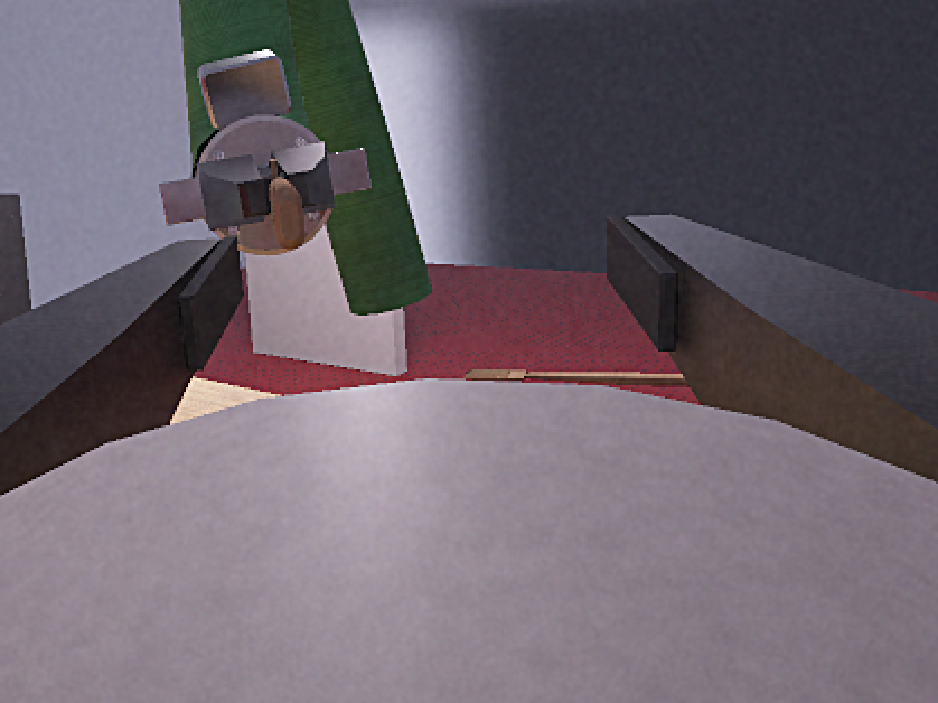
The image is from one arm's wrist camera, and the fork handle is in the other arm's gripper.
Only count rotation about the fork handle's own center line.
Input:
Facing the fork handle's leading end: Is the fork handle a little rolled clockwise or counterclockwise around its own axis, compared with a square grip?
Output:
Clockwise
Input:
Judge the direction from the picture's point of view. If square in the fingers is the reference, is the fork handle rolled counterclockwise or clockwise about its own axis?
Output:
Clockwise
